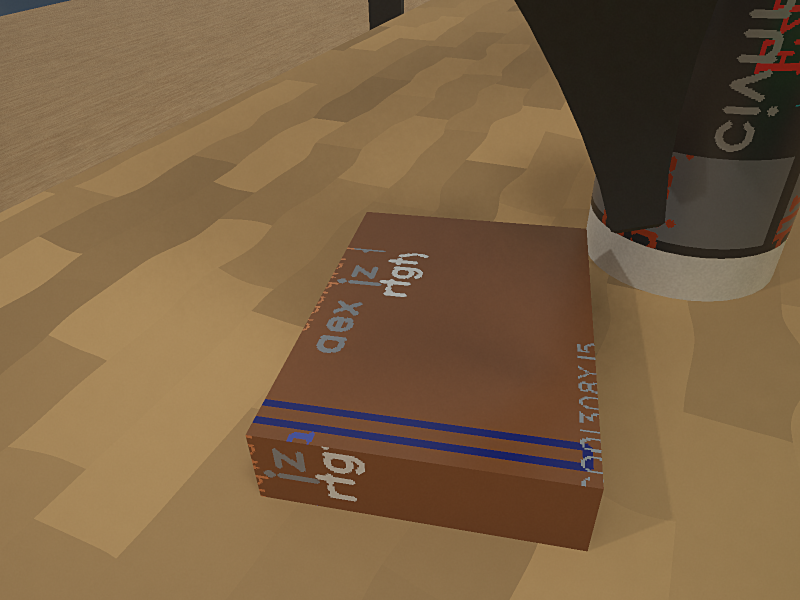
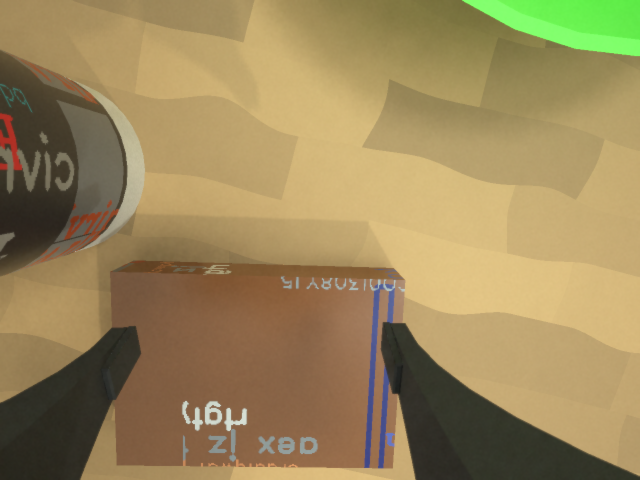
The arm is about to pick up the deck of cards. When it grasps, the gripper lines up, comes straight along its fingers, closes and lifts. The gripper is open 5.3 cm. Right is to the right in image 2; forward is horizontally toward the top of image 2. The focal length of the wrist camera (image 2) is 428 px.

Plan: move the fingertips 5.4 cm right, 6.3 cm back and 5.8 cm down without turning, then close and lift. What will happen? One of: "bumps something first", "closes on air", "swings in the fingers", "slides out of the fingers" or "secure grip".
bumps something first
